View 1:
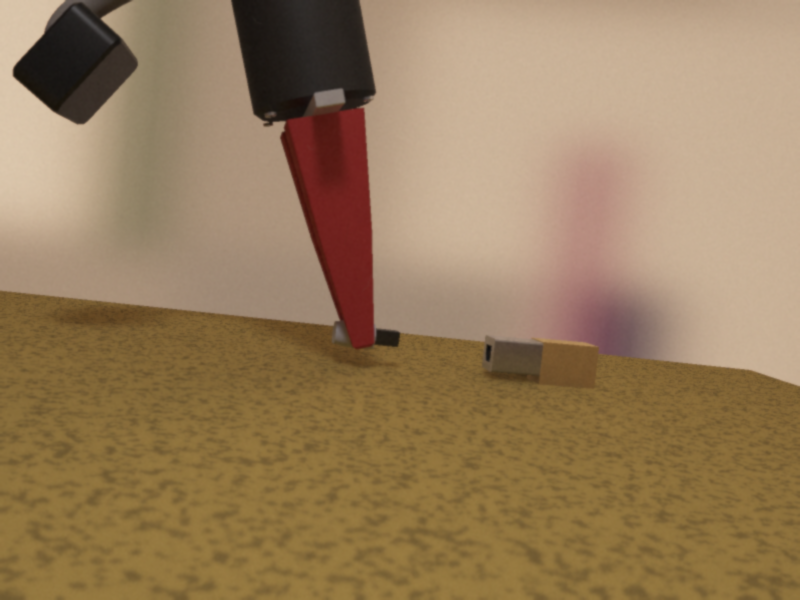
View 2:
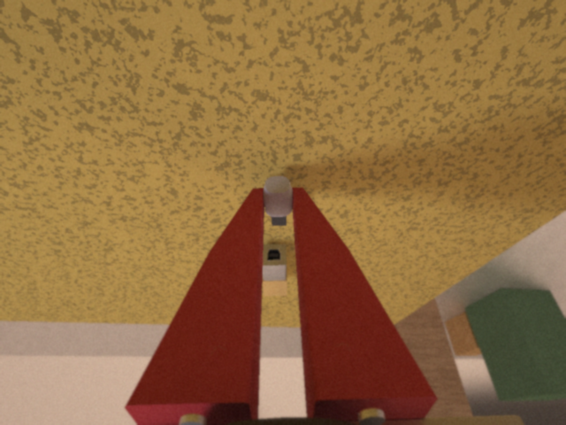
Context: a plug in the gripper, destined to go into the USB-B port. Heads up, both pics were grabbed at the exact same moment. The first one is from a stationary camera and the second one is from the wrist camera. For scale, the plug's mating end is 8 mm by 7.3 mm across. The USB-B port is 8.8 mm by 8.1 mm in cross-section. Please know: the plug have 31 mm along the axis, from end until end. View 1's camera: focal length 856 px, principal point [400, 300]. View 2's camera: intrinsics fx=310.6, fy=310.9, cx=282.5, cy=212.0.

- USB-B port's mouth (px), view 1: [488, 353]
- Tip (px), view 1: [397, 338]
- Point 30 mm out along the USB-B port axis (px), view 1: [427, 347]
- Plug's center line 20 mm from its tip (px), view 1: [356, 334]
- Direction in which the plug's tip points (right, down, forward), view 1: [0.97, 0.11, 0.20]
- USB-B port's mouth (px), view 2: [273, 254]
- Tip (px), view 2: [279, 220]
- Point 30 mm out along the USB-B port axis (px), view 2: [272, 230]
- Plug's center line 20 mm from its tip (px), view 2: [278, 198]
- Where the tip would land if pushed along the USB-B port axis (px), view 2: [279, 257]
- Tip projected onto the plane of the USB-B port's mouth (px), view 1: [486, 346]
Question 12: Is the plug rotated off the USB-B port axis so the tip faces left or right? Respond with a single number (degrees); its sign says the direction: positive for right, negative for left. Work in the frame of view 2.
1
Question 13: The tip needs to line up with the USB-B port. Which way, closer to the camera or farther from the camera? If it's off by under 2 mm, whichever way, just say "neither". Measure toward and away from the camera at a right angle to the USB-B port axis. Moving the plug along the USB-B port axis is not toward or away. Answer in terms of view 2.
Farther
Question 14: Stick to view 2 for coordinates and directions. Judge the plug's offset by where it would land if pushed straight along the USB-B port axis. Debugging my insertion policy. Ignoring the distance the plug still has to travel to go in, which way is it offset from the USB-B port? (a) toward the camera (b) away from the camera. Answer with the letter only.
a
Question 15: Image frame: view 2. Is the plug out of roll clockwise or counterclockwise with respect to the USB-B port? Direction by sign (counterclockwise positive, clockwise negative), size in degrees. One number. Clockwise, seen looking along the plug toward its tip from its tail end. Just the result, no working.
0
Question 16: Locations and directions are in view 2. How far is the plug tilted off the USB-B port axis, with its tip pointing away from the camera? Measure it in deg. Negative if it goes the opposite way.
1
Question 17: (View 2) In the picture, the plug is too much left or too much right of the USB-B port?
Too much right
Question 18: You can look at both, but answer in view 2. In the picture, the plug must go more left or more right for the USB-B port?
More left
